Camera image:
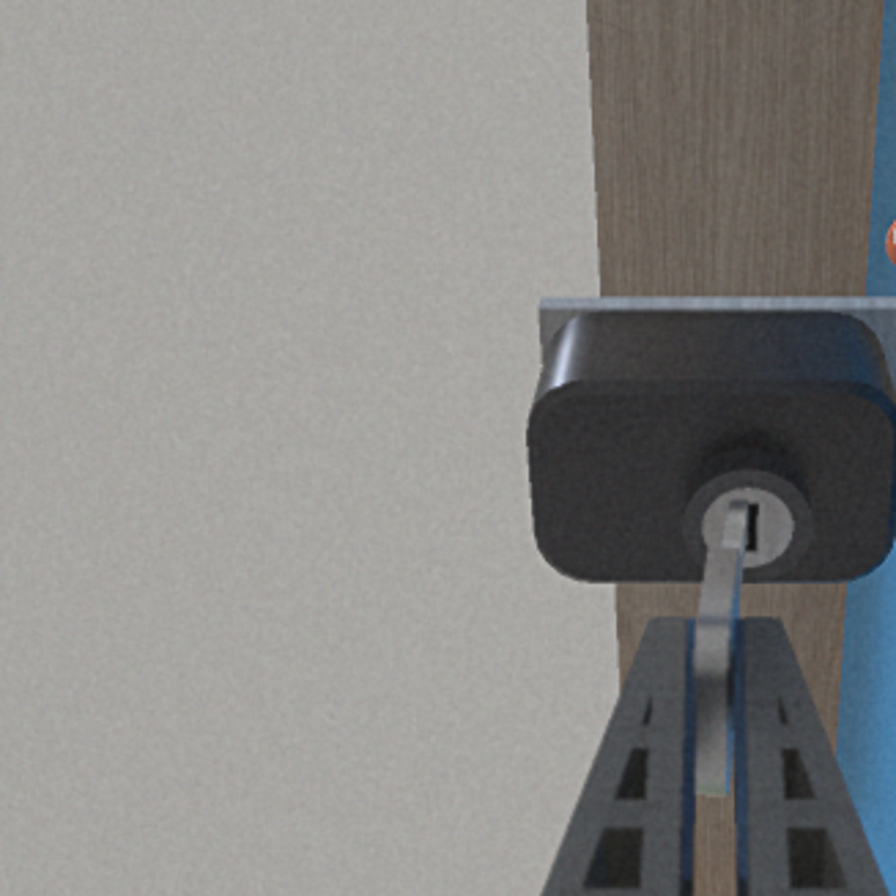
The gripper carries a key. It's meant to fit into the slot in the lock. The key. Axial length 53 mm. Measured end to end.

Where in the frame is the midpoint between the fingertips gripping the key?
(715, 658)
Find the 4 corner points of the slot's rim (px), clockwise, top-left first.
(737, 503), (758, 503), (757, 552), (737, 552)
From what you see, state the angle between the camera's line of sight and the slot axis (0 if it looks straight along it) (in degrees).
30
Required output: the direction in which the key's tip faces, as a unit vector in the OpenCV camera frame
[0.08, -0.52, 0.85]
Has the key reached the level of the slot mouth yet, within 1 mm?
No
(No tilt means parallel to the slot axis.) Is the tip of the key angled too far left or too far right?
Too far right
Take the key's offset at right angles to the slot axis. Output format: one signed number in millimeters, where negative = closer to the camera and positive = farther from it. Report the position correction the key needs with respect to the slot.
10
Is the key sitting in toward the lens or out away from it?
in
